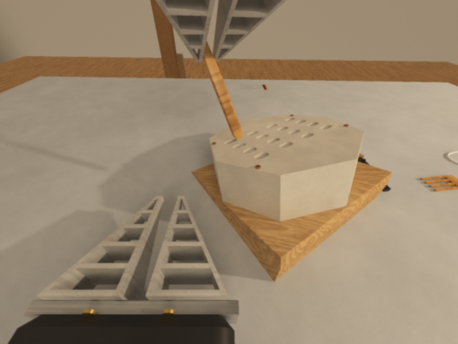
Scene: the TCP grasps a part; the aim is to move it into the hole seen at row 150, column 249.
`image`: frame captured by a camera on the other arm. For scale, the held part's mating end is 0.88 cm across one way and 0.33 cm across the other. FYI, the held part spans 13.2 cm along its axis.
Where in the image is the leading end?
[239, 138]
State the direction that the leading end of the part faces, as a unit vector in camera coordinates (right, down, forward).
[0.38, 0.88, 0.29]
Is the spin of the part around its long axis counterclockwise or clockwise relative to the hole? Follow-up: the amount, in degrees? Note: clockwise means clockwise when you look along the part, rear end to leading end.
Unclear from this view: somewhere between 29.0° clockwise and 14.0° counterclockwise. A closer look or another angle would help.
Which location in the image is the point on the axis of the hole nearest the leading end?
[248, 138]
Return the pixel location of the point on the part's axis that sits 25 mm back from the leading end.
[227, 107]
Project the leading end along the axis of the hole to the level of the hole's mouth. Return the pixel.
[240, 149]
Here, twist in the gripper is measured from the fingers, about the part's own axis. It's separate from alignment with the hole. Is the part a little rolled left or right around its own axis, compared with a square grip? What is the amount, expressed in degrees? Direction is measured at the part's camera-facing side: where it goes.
Unclear from this view: probably between 32.0° left and 10.0° right. I'd look again from closer, or from another side.
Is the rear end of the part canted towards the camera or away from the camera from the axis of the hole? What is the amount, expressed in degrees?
10.7° away
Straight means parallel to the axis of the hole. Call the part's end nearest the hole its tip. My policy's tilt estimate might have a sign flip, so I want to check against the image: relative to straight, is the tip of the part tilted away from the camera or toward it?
The tip is tilted toward the camera.
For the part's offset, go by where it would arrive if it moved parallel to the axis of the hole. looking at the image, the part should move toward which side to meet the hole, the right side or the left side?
the right side
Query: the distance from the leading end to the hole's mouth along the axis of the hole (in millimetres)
9.9
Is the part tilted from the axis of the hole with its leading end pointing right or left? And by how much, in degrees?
15.2° right
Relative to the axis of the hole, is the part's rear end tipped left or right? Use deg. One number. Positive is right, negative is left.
-15.2
